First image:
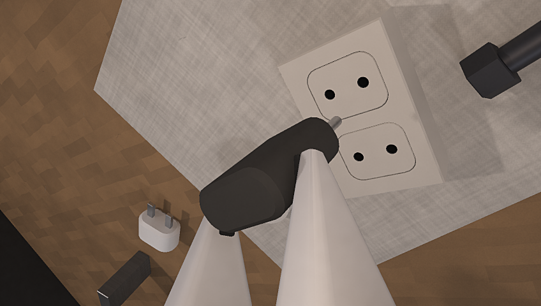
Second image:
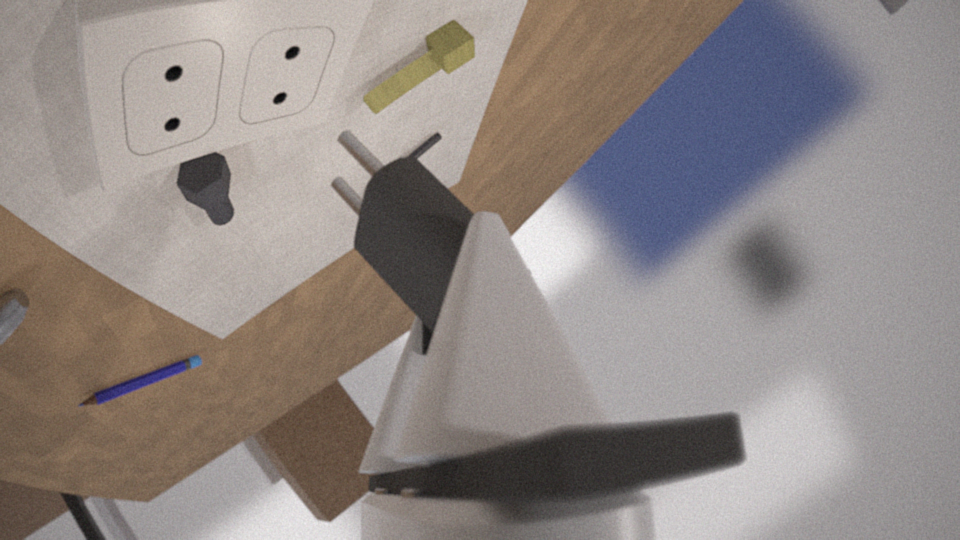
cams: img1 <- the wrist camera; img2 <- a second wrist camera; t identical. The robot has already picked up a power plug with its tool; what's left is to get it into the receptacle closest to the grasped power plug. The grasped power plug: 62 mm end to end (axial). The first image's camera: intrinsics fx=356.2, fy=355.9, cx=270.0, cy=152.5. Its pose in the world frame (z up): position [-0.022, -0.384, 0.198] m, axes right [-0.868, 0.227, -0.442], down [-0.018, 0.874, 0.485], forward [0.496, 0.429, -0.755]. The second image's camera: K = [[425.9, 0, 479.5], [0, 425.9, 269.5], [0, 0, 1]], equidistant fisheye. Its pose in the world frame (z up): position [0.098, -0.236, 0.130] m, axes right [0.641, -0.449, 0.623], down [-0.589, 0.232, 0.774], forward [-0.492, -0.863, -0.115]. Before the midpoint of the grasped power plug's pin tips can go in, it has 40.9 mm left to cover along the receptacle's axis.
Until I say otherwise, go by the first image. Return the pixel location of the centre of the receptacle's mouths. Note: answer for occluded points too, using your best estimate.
(345, 88)
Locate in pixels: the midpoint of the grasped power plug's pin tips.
(319, 129)
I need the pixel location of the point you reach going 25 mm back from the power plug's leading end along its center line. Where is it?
(292, 154)
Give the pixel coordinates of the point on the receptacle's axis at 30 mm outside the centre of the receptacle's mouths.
(327, 111)
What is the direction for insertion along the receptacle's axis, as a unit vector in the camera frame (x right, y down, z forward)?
[0.44, -0.49, 0.75]
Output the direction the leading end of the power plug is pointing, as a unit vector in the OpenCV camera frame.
[0.52, -0.43, 0.74]
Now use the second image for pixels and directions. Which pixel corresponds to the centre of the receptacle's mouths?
(285, 76)
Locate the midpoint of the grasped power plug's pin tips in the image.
(338, 159)
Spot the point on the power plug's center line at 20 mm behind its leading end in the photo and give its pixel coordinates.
(383, 206)
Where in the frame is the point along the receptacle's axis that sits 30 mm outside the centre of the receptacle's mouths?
(328, 134)
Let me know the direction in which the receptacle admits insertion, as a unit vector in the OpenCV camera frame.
[-0.62, -0.77, 0.12]
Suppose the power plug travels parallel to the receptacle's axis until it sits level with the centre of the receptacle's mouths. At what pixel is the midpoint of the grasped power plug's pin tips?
(278, 75)
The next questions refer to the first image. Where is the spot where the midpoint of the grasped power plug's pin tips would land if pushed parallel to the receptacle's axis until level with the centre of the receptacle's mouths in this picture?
(346, 94)
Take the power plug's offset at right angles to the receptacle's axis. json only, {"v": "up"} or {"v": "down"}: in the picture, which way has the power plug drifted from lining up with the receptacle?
{"v": "down"}
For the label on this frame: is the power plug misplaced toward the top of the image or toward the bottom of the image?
Bottom
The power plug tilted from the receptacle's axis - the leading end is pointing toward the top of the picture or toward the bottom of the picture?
down
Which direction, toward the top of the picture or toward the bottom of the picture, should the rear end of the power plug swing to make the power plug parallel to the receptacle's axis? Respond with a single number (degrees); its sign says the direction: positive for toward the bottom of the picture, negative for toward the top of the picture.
2
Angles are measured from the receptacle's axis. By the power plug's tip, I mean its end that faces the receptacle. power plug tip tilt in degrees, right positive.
5
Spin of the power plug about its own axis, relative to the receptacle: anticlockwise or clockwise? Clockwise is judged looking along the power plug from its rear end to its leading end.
anticlockwise
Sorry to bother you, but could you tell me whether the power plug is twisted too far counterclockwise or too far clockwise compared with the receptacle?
Counterclockwise
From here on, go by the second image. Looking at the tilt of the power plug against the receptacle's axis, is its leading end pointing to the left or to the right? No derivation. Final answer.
left
